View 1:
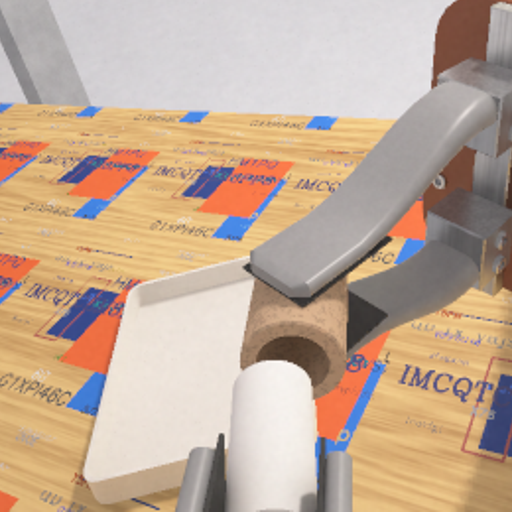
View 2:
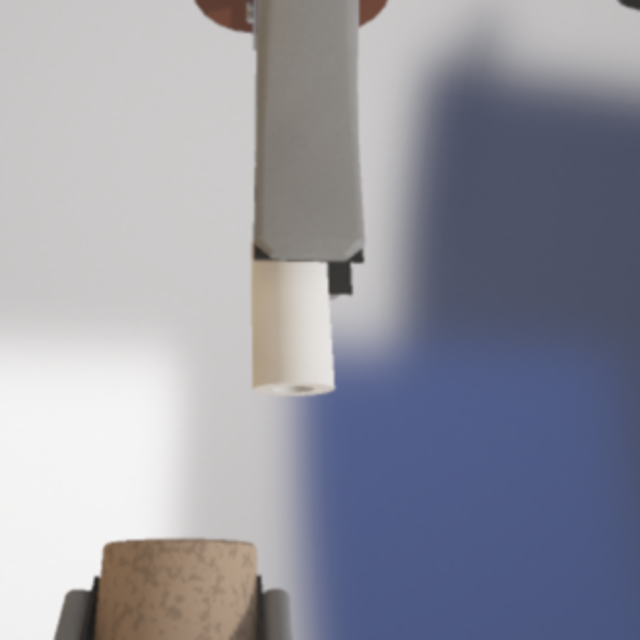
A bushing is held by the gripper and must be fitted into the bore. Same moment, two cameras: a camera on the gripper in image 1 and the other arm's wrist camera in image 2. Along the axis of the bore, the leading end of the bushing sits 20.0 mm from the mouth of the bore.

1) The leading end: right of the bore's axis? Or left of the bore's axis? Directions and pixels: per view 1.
left
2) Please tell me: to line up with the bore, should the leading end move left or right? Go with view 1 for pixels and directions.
right
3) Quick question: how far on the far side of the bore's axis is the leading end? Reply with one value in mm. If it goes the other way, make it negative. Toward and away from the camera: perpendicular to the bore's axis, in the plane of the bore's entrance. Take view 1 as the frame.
-15.1
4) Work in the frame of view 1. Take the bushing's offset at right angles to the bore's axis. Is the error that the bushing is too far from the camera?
No
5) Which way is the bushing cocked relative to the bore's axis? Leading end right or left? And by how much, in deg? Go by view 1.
6° left
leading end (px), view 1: [272, 390]
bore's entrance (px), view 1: [292, 364]
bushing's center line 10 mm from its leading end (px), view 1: [271, 450]
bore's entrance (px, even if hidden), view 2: [180, 544]
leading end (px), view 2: [293, 389]
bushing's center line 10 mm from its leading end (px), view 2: [290, 320]
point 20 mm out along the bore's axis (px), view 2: [186, 386]
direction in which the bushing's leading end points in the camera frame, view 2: [0.01, 0.90, -0.43]
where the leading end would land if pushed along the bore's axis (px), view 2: [299, 545]
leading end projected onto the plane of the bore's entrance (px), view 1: [284, 296]
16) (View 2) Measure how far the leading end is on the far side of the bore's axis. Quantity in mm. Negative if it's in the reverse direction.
1.4
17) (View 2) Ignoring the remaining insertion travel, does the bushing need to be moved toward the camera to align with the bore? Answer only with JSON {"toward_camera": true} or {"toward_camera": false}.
{"toward_camera": true}
